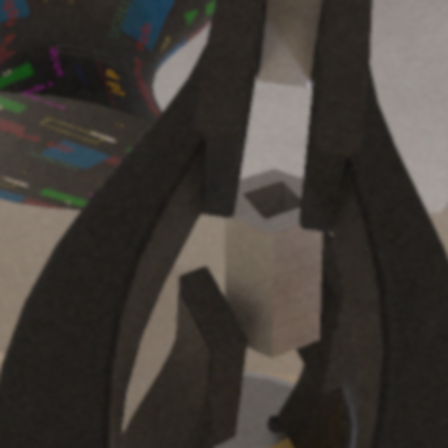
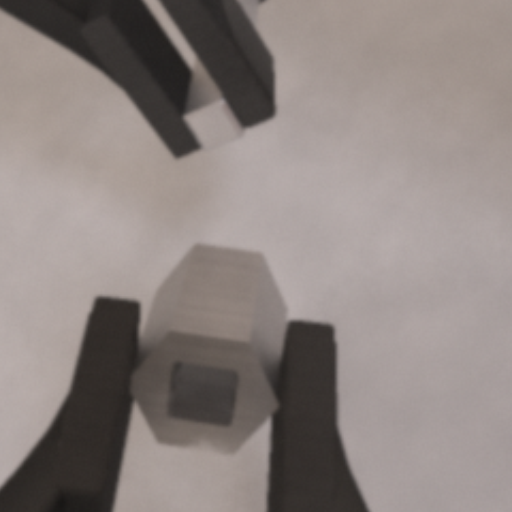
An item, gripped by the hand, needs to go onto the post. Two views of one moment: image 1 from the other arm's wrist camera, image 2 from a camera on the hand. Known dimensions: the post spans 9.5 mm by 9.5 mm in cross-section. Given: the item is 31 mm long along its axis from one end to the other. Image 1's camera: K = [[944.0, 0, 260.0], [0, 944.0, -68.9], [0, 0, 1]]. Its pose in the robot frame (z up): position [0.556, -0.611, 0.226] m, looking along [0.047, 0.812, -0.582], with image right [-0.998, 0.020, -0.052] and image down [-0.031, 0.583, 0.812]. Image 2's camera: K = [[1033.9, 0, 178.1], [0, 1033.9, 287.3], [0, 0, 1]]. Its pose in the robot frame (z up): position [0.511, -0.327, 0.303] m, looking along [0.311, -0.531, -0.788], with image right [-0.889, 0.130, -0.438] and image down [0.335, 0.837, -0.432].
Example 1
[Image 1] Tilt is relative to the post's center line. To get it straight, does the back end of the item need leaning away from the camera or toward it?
Away from the camera
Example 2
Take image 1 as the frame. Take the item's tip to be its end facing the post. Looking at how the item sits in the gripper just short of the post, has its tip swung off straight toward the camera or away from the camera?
Its tip has swung 13° away from the camera.
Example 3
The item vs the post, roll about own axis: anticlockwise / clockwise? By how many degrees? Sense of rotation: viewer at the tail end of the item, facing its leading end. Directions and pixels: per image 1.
Clockwise, 34°
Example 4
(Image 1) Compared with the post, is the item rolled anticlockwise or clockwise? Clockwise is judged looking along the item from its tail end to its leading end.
Clockwise
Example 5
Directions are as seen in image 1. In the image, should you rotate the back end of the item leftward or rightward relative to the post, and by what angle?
Leftward, 6°
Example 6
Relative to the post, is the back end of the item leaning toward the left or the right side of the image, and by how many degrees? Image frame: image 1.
Toward the right side, 6 degrees
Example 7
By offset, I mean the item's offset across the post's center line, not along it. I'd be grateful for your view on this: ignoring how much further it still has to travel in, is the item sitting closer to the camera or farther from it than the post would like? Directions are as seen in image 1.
farther
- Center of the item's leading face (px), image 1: (273, 199)
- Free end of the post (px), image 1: (285, 70)
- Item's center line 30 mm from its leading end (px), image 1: (272, 315)
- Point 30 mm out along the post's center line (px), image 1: (270, 187)
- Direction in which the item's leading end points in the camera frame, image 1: [0.00, -0.94, -0.34]
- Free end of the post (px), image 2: (213, 128)
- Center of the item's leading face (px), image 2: (222, 298)
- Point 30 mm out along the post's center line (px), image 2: (200, 219)
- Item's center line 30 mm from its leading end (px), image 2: (203, 391)
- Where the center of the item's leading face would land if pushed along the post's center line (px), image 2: (238, 158)
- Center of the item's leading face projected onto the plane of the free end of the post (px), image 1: (295, 40)
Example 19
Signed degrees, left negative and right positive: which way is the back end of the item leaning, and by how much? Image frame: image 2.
-3°
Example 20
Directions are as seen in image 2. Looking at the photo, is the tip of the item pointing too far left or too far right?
It's pointing too far right.
